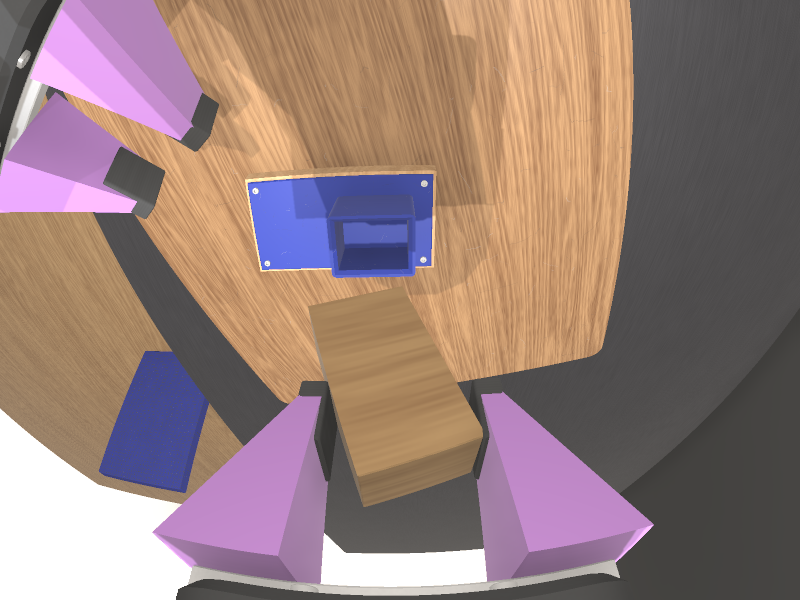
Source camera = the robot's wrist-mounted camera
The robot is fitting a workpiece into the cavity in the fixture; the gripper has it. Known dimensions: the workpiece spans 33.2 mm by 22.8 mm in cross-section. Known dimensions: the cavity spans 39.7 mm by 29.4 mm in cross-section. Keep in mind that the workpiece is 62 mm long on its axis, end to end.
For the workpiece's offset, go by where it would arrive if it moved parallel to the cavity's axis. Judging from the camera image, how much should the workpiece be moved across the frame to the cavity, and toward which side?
1.9 mm toward the right

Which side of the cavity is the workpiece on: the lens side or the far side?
the lens side

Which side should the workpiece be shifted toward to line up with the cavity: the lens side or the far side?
the far side

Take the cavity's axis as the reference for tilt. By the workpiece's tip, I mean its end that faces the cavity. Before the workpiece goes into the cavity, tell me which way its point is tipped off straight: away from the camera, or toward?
Toward

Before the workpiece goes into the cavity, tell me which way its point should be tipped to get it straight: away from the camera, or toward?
Away

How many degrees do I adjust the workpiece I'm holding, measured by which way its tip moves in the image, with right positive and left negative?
20°

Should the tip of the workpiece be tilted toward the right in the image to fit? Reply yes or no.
yes

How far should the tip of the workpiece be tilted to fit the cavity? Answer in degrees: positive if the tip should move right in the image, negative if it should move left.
+20°
